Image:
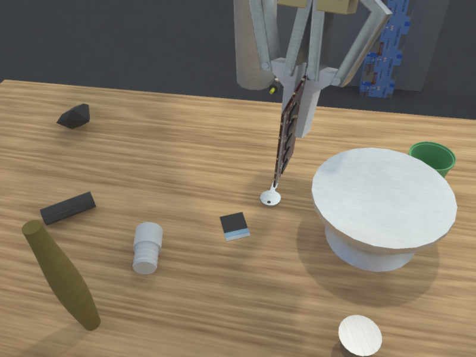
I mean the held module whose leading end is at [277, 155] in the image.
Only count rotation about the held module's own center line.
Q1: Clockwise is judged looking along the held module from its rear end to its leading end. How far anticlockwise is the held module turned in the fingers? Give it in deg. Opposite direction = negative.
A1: 8

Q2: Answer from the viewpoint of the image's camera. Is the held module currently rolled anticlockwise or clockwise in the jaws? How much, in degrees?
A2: 8 degrees clockwise

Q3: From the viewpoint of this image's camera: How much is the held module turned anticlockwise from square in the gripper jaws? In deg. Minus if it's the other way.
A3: -8

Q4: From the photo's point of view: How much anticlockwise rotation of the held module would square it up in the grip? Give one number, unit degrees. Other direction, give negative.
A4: 8

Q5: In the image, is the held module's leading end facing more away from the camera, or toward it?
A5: Toward
